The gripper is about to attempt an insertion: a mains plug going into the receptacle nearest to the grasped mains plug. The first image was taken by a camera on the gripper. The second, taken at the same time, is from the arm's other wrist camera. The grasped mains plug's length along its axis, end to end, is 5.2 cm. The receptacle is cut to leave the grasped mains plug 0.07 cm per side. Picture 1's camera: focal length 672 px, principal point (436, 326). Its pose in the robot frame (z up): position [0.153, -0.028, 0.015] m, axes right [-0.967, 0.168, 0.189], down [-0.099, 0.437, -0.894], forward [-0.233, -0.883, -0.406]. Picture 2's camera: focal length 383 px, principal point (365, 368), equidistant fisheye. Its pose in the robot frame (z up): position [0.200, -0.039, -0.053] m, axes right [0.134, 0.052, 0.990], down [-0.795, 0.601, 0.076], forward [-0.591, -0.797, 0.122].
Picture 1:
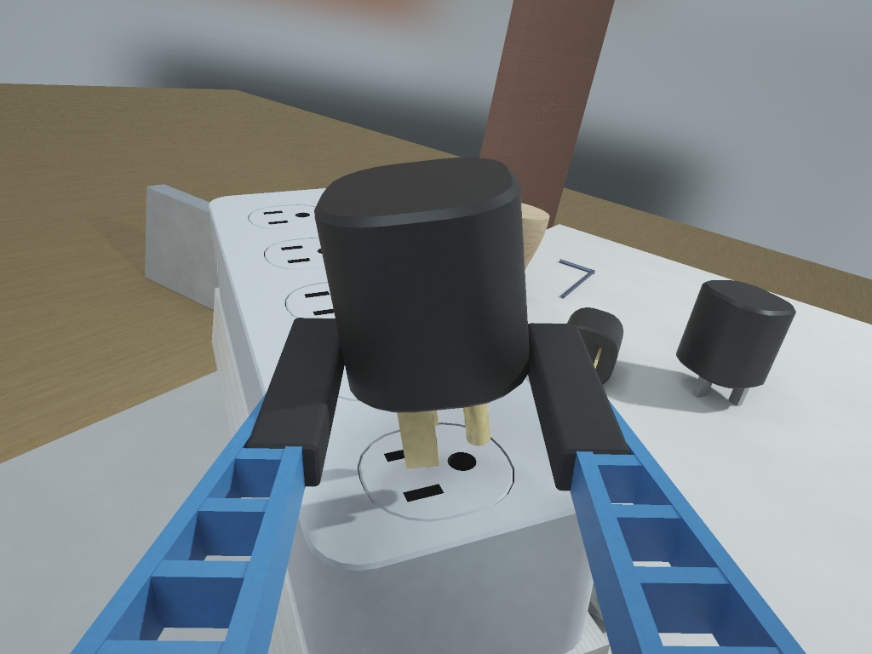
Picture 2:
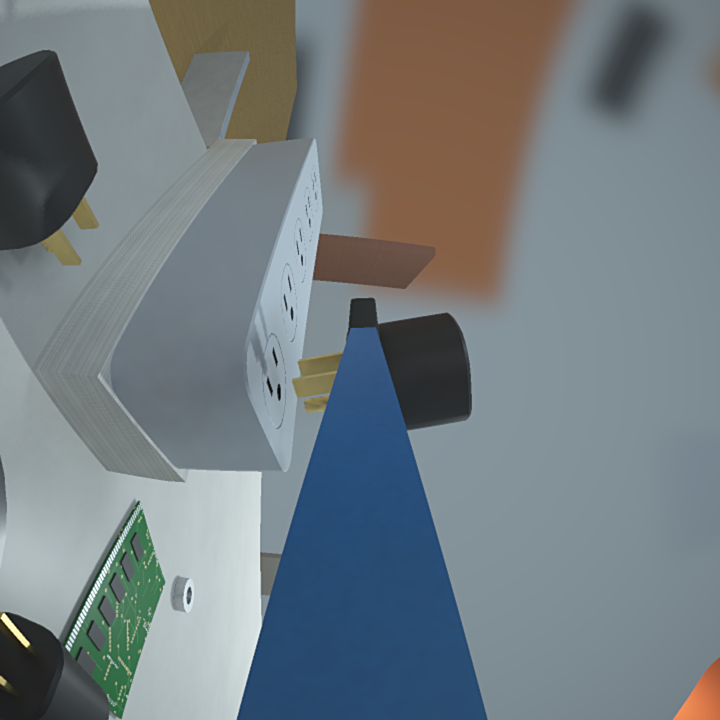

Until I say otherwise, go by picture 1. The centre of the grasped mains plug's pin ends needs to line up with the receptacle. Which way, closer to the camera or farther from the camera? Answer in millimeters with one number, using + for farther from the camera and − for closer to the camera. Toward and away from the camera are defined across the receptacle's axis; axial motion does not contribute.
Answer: 3

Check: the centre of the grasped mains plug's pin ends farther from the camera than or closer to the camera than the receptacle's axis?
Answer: closer

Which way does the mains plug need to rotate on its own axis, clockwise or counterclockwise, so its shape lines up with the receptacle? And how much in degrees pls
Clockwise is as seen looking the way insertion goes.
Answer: 21° counterclockwise

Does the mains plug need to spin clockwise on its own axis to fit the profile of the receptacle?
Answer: no

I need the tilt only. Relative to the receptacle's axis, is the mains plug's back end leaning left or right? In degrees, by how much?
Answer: 8° left

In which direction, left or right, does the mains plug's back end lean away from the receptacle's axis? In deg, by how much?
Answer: 8° left

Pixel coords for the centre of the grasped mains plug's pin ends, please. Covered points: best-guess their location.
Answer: (449, 442)

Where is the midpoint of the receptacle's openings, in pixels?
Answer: (436, 467)

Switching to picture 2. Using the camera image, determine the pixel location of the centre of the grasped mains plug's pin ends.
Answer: (301, 391)

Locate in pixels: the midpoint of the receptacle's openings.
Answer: (275, 381)

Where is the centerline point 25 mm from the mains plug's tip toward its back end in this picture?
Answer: (376, 379)

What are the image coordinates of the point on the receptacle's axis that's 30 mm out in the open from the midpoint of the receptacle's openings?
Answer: (365, 378)

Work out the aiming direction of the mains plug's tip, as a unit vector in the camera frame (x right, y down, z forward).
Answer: [-0.98, 0.16, 0.07]

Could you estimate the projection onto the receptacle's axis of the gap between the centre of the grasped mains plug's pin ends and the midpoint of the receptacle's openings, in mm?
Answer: 9

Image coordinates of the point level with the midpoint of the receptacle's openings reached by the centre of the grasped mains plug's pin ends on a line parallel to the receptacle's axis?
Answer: (274, 392)

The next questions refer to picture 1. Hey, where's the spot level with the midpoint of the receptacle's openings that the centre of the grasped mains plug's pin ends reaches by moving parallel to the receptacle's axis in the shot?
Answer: (447, 477)

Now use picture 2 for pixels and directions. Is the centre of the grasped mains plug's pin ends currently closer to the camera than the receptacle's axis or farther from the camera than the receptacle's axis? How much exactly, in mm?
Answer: 2 mm closer

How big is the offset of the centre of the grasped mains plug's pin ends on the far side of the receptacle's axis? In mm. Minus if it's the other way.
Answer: -2
